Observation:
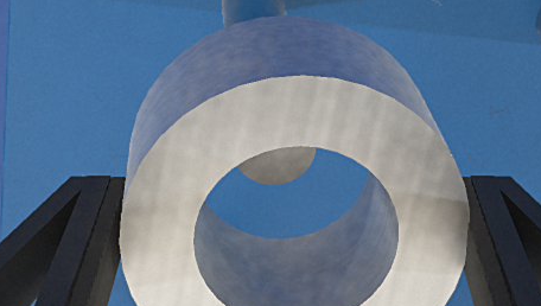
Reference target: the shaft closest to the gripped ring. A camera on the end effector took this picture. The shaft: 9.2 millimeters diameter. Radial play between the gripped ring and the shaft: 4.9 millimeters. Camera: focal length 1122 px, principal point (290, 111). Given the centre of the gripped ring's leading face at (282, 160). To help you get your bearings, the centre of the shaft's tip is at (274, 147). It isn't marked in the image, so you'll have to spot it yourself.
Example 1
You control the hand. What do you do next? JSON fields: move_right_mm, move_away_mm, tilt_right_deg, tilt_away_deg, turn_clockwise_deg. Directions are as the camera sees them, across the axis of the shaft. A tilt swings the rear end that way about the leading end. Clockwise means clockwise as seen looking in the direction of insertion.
{"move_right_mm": -0.7, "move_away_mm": -0.7, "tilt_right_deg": 0, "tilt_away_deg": 1, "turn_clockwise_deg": 0}
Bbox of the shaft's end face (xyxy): [231, 108, 316, 184]
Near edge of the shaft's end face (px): (268, 108)
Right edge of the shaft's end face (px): (315, 140)
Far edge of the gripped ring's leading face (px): (302, 289)
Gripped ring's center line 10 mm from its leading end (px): (290, 202)
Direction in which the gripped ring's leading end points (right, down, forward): [-0.08, -0.38, 0.92]
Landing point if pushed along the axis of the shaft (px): (281, 151)
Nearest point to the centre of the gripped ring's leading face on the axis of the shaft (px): (275, 155)
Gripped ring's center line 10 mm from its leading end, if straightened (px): (289, 203)
